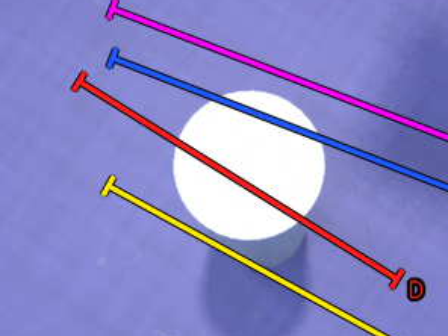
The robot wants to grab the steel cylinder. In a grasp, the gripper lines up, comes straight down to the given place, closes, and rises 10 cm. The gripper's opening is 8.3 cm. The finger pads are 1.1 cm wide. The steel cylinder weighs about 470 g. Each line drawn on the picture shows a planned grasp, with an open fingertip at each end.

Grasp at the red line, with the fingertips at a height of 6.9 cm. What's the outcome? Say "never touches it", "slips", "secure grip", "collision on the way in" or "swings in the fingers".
secure grip
